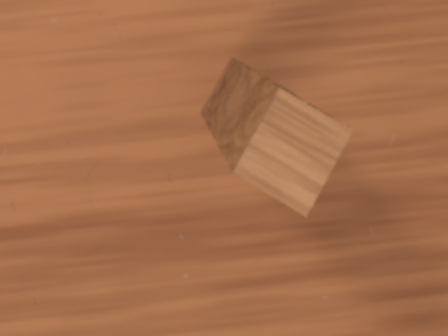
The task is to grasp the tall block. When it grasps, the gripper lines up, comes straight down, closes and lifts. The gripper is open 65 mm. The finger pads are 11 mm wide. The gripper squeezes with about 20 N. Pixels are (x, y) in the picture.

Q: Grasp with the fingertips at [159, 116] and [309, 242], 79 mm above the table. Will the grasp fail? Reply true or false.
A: true
